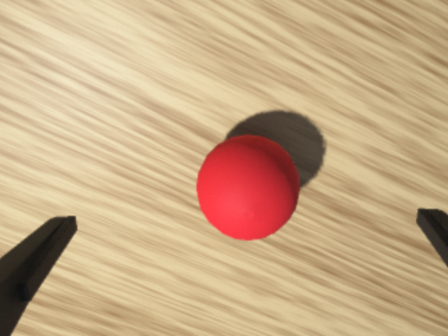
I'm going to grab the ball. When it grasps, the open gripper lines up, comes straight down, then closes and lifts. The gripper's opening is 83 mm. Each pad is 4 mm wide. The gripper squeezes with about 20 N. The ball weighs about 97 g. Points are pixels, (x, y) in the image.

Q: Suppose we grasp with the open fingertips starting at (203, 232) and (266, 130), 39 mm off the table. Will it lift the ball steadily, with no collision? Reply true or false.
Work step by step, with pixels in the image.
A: Way in: clear.
The fingers overlap it by 27 mm from their tips.
Width at the pads: 62 mm
Once gripped, the pads press on it about 20° from head-on.
Weight: about 97 g
Center of mass: (248, 186), 11 mm horizontally from the middle of where it's gripped
The pads can hold that.
Answer: true
